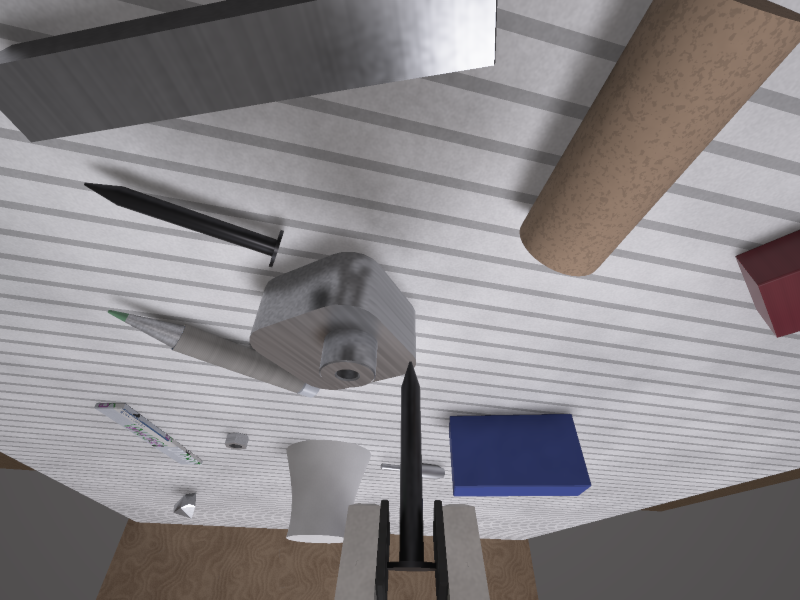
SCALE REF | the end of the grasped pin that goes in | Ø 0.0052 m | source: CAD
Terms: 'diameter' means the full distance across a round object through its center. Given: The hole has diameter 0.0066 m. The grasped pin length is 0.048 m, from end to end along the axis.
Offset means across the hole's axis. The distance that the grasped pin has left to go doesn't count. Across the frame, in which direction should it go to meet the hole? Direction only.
left
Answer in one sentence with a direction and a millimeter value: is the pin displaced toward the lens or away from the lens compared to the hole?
It is displaced 10.2 mm toward the lens.
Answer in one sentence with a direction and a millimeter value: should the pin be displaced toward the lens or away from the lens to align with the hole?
It should be displaced 10.2 mm away from the lens.
